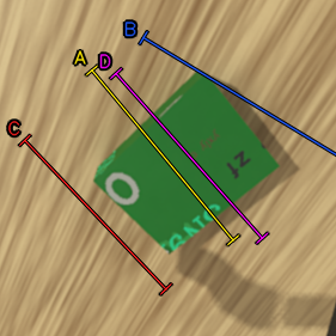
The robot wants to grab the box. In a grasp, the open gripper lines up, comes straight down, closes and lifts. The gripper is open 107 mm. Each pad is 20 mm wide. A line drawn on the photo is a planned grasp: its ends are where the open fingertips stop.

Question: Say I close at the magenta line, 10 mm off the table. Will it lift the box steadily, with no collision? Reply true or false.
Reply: true
